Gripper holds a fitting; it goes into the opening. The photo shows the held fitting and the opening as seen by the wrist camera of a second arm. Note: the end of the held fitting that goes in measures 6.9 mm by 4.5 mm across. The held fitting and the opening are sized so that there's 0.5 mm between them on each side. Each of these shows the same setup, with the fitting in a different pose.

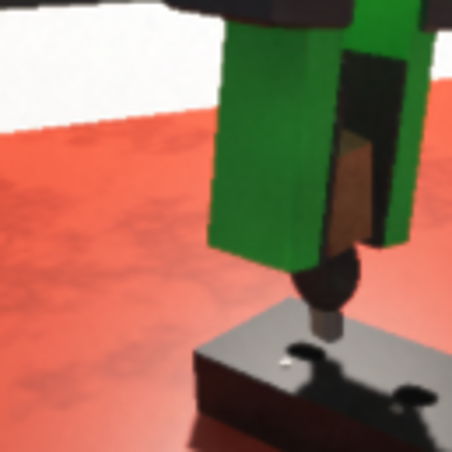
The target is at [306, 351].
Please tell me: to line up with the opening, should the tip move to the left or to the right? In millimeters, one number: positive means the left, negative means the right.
3.8
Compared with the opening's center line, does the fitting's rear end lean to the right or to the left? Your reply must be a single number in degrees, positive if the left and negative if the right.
2
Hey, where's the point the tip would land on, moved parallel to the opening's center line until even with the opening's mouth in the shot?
[326, 352]
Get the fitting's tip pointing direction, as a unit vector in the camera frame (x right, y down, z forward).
[0.03, 0.79, 0.61]

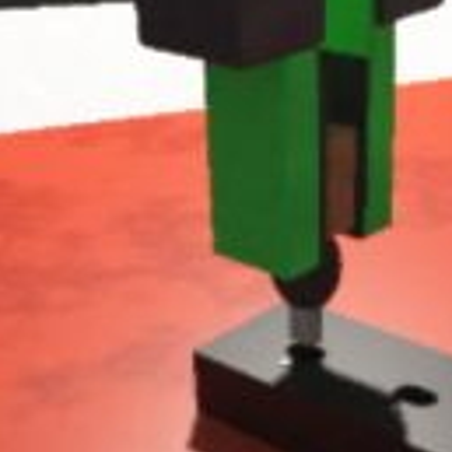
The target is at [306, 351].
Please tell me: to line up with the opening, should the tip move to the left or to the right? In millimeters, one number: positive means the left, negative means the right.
0.0
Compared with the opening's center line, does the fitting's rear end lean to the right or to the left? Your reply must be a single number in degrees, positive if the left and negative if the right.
0
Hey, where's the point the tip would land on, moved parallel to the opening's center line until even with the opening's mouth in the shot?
[306, 351]
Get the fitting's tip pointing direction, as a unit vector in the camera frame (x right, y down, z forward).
[0.00, 0.88, 0.48]

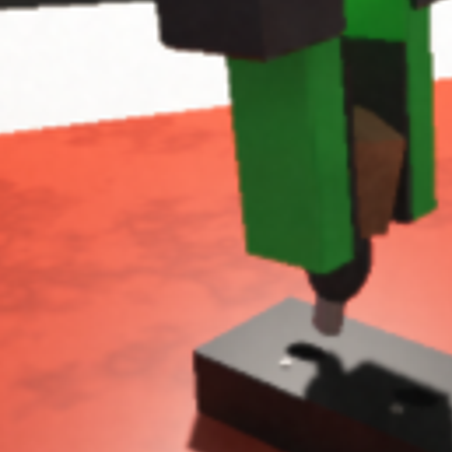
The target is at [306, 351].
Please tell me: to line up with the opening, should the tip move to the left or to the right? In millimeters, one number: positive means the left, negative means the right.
3.9
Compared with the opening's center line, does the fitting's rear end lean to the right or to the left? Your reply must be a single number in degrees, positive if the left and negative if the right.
-8
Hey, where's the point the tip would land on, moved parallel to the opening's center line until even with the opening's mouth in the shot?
[326, 347]
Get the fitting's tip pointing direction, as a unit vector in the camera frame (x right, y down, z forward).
[-0.13, 0.84, 0.52]

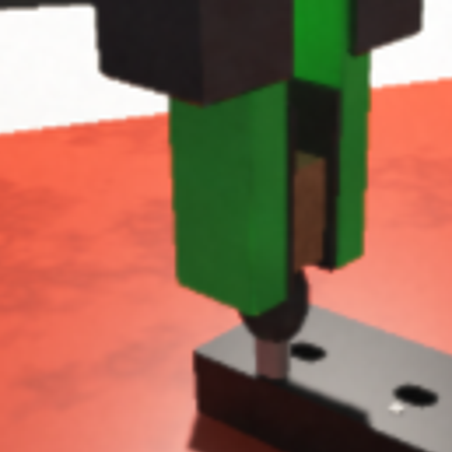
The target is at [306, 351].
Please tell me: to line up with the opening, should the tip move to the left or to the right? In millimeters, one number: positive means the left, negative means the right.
-6.2
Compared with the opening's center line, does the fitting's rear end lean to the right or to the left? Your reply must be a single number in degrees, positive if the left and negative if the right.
-1
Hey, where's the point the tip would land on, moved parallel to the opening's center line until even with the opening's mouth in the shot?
[272, 372]
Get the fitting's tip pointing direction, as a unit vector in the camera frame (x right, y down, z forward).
[-0.01, 0.88, 0.47]

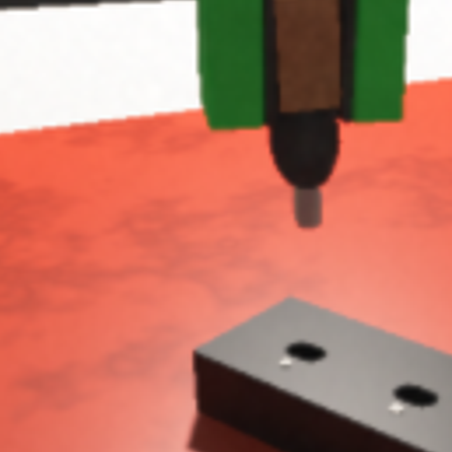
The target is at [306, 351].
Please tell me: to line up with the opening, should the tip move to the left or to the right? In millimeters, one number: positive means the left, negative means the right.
0.6
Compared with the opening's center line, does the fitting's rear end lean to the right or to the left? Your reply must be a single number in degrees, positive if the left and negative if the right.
2
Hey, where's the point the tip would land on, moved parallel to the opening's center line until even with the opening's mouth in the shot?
[309, 363]
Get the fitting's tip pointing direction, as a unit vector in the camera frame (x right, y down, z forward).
[0.04, 0.85, 0.53]

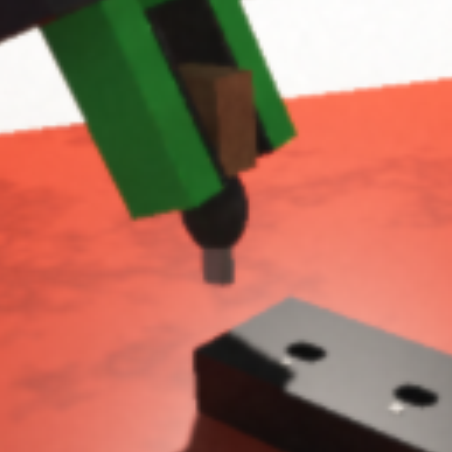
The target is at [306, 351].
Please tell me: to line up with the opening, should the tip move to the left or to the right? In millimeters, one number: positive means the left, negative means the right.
-16.1
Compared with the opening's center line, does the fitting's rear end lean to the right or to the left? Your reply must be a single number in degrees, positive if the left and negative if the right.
1
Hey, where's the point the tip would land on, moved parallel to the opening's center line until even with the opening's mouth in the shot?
[221, 320]
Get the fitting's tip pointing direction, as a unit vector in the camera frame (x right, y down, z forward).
[0.03, 0.91, 0.41]

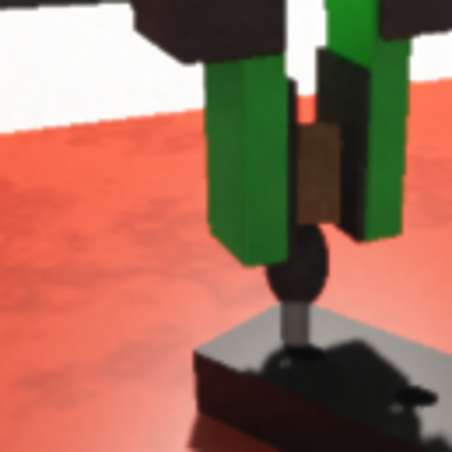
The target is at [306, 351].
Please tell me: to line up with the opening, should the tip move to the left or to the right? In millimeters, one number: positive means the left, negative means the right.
-2.0
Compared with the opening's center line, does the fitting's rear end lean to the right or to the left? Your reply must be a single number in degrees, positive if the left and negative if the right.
-2
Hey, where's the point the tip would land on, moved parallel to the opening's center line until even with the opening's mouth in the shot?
[295, 347]
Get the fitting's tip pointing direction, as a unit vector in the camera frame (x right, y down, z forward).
[-0.02, 0.98, 0.17]

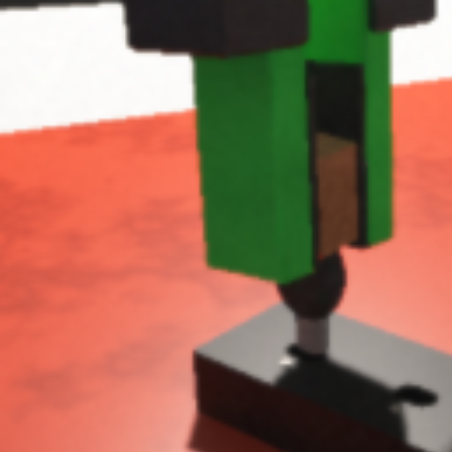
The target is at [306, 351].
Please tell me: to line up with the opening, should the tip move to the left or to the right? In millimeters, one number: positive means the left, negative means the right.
1.3
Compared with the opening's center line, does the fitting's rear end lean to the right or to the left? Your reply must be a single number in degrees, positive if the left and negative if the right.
2
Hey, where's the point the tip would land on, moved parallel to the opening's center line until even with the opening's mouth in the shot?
[313, 349]
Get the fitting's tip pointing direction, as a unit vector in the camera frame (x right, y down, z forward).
[0.04, 0.85, 0.52]
